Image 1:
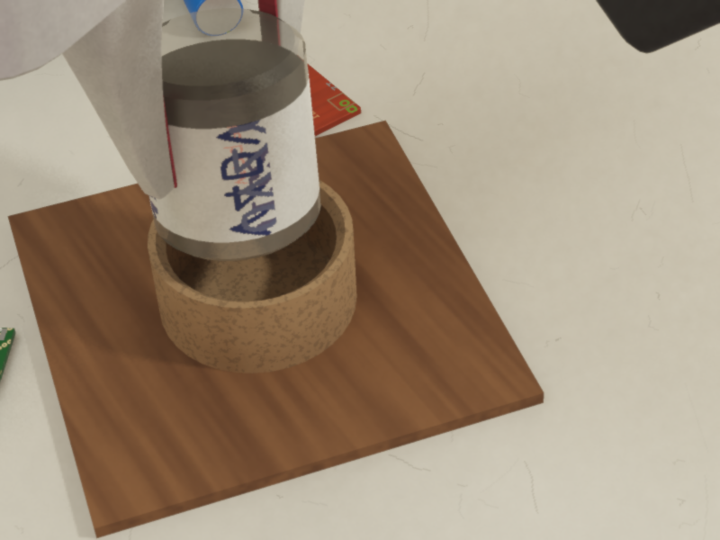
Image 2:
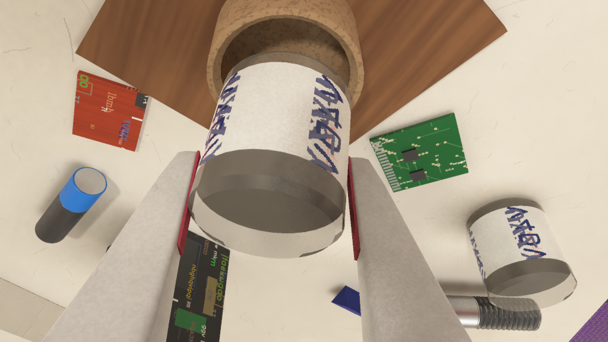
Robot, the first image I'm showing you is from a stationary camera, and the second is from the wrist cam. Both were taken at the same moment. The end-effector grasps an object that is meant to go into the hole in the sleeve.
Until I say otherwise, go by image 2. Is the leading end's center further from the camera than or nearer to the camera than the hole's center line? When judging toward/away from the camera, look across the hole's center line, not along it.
Further
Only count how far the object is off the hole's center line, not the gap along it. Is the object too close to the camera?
No.
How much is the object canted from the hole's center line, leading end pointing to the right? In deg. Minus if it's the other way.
+6
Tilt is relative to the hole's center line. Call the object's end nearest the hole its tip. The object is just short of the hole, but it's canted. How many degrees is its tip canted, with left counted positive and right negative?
-6°
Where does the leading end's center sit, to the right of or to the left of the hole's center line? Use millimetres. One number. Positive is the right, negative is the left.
+1
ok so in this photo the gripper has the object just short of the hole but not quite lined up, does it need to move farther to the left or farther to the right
farther to the left
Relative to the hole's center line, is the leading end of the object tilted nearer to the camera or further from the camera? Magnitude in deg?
6° nearer
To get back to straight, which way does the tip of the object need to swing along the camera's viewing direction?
Away from the camera
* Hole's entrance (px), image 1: x=250, y=233
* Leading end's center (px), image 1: x=238, y=216
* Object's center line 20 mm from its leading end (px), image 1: x=227, y=138
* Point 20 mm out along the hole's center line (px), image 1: x=242, y=164
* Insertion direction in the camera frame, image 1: [0.03, 0.70, 0.71]
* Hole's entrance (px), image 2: x=285, y=81
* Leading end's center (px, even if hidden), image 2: x=287, y=98
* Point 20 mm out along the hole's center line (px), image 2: x=284, y=129
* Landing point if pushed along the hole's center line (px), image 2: x=287, y=88
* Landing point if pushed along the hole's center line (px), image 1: x=240, y=231
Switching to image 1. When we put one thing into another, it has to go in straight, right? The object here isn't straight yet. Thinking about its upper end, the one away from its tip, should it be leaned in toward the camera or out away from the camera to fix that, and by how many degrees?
In toward the camera, 8 degrees.
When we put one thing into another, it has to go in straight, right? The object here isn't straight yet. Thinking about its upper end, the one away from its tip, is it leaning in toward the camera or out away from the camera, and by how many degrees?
Out away from the camera, 8 degrees.
